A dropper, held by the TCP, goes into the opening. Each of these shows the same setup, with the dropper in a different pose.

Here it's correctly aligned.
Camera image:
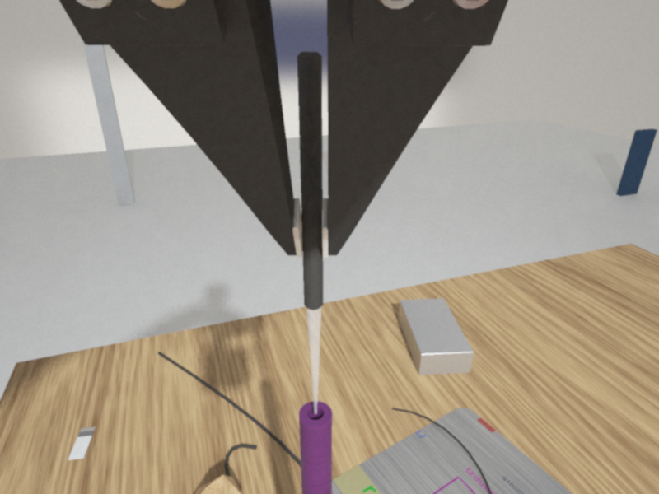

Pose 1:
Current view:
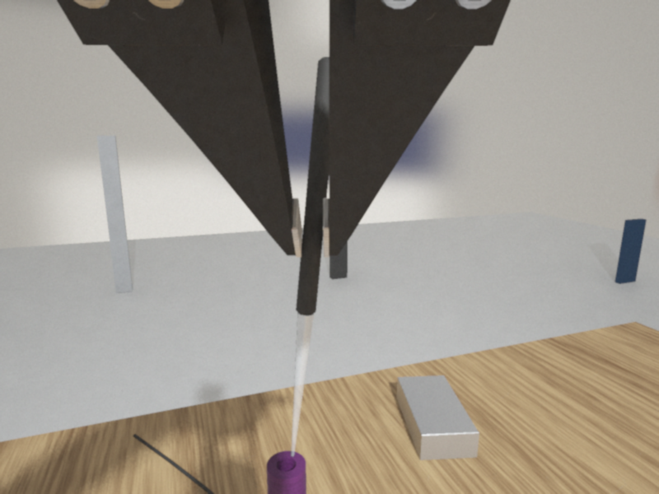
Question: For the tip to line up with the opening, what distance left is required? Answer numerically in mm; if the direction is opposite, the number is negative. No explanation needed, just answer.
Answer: 2.1

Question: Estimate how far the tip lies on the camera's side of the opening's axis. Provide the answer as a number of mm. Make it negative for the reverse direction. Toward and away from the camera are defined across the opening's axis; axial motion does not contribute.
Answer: -3.5
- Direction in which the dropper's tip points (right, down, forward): [-0.10, 0.99, 0.12]

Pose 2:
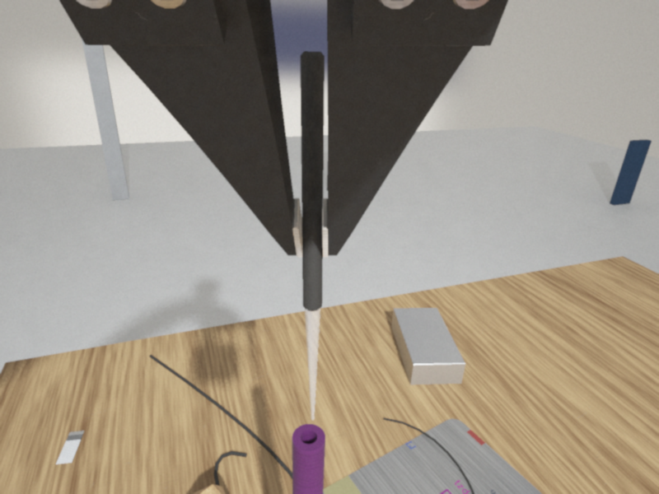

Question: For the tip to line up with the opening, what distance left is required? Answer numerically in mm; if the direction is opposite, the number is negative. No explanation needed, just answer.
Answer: 1.3

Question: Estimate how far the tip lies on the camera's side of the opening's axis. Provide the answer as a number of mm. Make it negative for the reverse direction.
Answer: -0.7
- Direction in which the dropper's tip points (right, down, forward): [-0.01, 0.92, 0.39]

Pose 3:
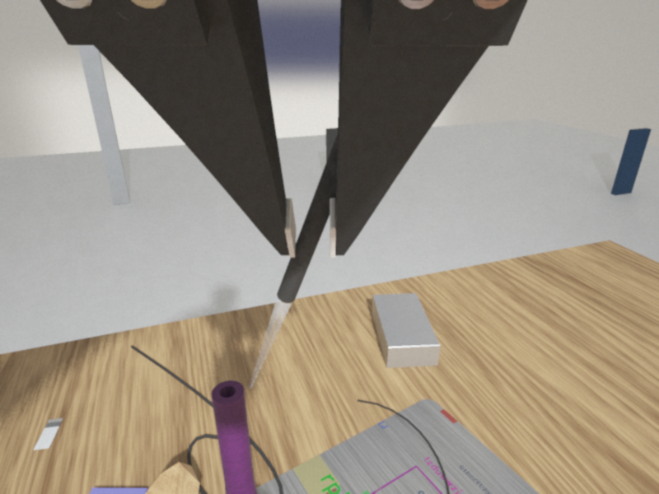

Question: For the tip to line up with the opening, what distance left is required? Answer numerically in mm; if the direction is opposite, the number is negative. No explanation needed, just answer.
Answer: 8.6
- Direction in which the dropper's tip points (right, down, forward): [-0.34, 0.79, 0.52]

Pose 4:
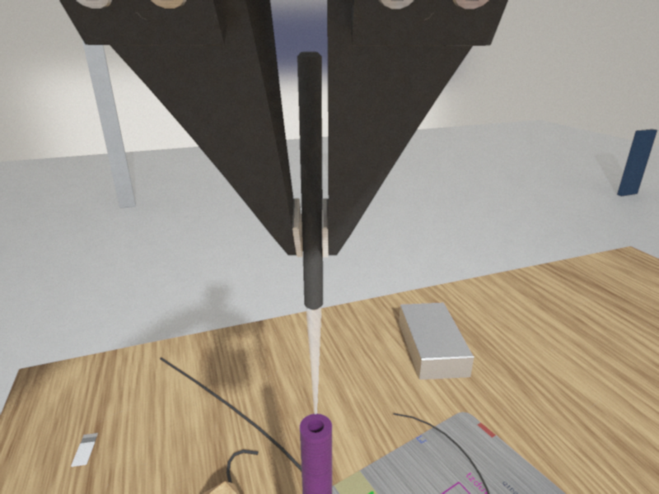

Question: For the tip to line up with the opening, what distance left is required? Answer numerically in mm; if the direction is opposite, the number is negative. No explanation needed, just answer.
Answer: 0.0

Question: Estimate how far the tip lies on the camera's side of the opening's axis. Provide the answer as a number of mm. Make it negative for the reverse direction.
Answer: -0.1
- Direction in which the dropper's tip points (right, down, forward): [0.00, 0.90, 0.43]

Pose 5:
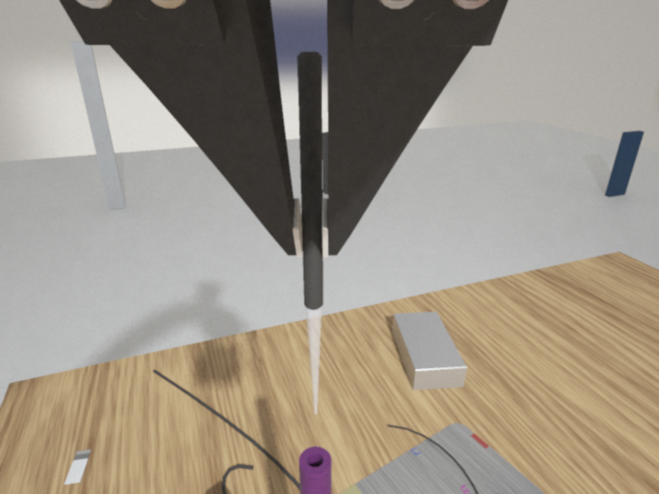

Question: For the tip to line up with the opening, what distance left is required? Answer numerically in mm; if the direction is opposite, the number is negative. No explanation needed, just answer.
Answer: 0.5

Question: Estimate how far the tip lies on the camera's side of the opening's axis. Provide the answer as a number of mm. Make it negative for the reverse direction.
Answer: -5.0
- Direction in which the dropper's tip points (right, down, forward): [0.00, 0.90, 0.43]
